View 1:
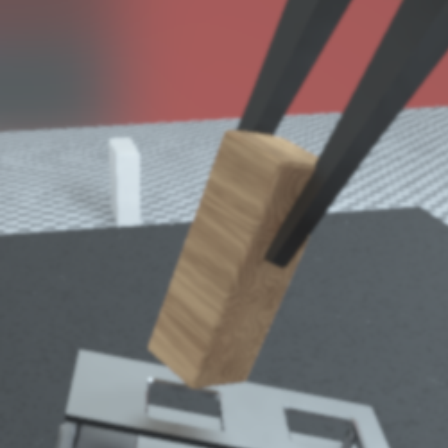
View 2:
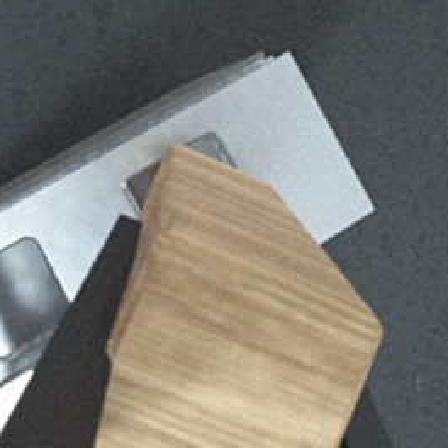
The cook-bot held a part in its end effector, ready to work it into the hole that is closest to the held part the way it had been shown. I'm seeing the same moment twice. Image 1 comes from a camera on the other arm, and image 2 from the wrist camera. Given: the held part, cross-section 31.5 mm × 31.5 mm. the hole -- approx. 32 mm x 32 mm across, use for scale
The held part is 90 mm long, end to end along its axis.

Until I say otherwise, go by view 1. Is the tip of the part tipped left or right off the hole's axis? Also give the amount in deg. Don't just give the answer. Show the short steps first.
Tip at (196, 366)
50 mm back along its center line: (240, 254)
If it were straight, that would be at (228, 250)
The difference has a component of 12.9 px right
At about 2.67 px/mm, that's 12.9 / 2.67 = 4.8 mm
Its tail end leans asin(4.8 / 50) = 6° that way, so its tip points left
=> left, 6°
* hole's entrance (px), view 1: (185, 403)
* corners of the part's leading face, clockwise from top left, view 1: (148, 349), (200, 345), (243, 382), (191, 389)
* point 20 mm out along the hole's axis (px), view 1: (197, 362)
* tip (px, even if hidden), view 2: (201, 217)
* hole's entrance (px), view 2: (193, 204)
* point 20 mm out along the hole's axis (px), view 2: (201, 218)
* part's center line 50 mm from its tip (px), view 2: (210, 281)
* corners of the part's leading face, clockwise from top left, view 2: (173, 145), (271, 188), (228, 289), (129, 246)
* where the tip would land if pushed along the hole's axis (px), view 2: (193, 205)
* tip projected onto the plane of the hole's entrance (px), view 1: (185, 403)
